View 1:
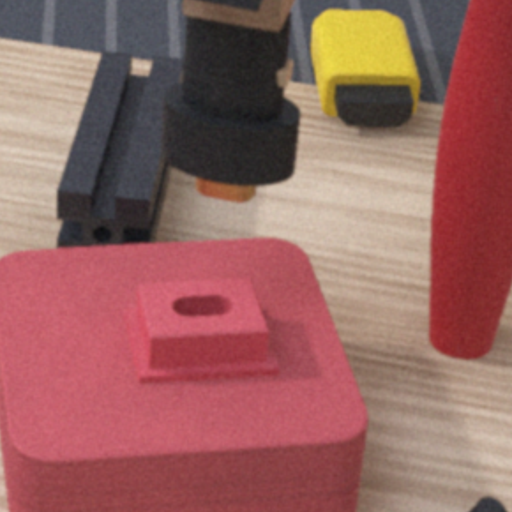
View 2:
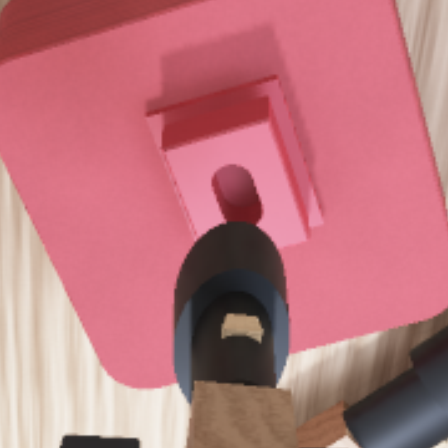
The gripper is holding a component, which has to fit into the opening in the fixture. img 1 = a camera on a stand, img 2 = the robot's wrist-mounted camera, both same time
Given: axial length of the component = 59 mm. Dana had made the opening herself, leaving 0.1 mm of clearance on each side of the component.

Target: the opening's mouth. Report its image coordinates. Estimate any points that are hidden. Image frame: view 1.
(202,305)

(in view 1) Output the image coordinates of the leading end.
(225,190)

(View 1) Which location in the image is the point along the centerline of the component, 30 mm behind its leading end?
(236,40)

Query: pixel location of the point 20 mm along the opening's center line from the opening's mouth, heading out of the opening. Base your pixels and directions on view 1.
(208,214)

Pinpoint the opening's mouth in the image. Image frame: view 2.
(237,197)

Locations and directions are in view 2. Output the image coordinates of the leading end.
(228,272)

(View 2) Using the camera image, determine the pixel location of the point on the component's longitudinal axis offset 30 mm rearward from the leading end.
(233,407)

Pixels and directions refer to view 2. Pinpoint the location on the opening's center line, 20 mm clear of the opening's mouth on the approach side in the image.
(237,270)

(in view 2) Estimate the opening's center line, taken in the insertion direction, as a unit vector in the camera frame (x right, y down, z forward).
[-0.03, -0.69, 0.72]

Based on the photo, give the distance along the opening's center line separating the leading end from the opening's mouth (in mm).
24.5 mm

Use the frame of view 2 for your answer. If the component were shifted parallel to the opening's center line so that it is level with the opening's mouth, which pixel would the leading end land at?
(229,181)

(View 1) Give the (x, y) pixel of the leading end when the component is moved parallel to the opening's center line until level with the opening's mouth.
(217,303)

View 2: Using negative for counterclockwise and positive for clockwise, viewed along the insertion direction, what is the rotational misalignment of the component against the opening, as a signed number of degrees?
+25°

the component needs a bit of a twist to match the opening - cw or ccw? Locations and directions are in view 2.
ccw

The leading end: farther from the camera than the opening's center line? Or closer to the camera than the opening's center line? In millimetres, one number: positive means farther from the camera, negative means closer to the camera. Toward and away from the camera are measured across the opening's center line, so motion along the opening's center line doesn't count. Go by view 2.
-2.6

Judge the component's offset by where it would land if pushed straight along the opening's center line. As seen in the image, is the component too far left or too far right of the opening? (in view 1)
Too far right
